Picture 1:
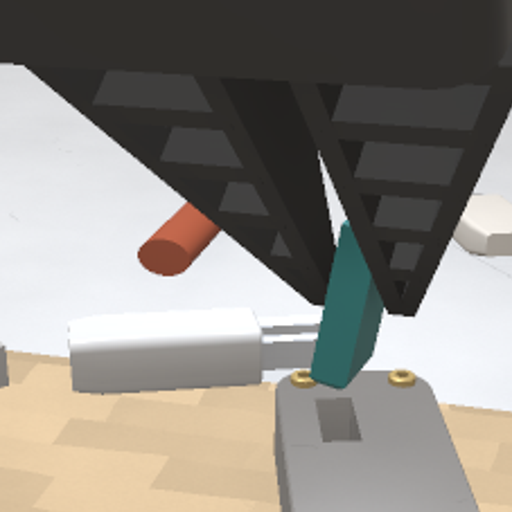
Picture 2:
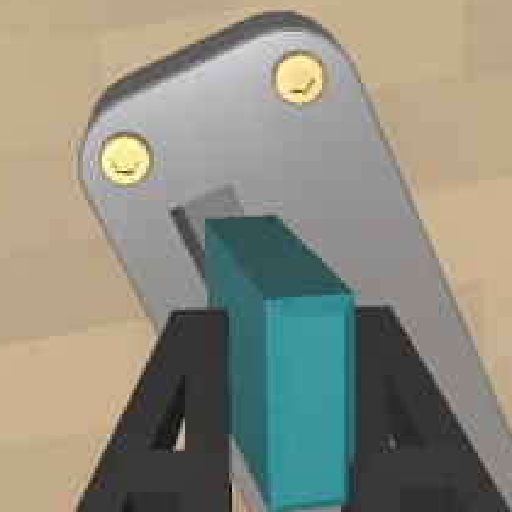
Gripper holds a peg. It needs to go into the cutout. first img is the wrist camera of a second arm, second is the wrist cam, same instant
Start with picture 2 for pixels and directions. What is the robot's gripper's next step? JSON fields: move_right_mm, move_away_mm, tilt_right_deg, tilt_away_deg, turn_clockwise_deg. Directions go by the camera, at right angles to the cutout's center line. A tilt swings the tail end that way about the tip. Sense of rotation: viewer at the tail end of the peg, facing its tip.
{"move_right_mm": -0.1, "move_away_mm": 0.0, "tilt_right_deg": -9, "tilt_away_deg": 2, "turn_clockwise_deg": -24}
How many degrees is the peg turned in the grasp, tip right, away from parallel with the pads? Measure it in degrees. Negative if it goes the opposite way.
-11
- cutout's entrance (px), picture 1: (337, 419)
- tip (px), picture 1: (340, 371)
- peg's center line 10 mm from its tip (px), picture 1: (352, 319)
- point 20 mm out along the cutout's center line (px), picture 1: (342, 315)
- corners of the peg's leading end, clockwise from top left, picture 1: (341, 354), (363, 361), (339, 390), (316, 382)
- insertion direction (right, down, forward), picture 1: [-0.02, 0.88, 0.48]
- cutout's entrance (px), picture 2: (234, 269)
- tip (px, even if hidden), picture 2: (239, 300)
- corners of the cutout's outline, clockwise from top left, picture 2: (168, 211), (230, 182), (298, 326), (239, 352)
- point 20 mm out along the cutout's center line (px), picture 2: (243, 340)
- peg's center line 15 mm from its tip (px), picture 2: (272, 348)
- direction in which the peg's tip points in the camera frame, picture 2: [-0.18, -0.27, 0.94]
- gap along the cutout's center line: 9.4 mm
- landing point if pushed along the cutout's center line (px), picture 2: (235, 269)
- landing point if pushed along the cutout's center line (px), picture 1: (338, 419)
